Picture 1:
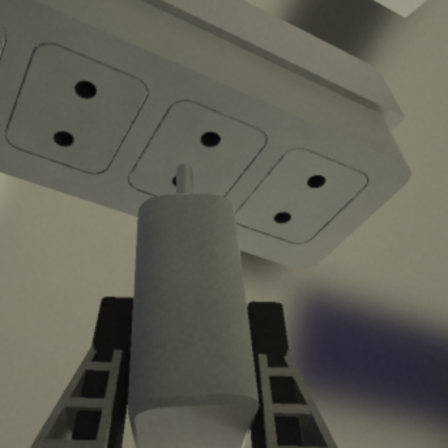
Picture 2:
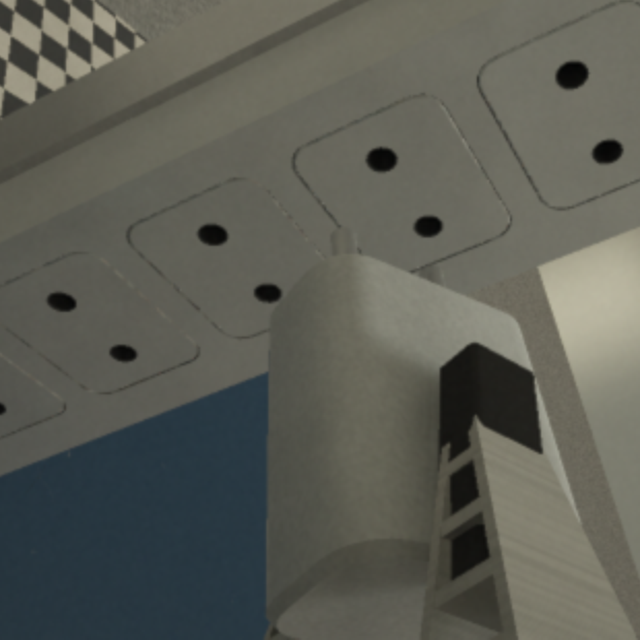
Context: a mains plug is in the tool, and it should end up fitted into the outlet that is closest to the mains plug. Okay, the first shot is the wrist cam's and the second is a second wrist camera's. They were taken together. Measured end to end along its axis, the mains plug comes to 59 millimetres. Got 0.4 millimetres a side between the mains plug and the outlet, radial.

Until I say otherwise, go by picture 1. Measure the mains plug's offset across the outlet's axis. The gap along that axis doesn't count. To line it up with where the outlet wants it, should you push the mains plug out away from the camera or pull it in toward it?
Push out
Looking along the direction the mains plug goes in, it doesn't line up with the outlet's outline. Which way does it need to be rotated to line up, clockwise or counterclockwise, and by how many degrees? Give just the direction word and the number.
clockwise 26
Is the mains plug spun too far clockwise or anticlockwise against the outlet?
anticlockwise
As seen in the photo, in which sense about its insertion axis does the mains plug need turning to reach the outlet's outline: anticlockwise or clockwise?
clockwise
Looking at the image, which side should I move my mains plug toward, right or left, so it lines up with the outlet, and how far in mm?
Right, 3 mm
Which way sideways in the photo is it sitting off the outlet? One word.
left
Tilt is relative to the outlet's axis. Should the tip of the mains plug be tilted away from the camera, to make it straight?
Yes
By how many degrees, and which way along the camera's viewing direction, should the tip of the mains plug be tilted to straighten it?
5° away from the camera
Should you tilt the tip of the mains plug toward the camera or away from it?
away
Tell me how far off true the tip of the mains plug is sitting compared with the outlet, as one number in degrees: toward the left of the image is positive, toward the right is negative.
2°
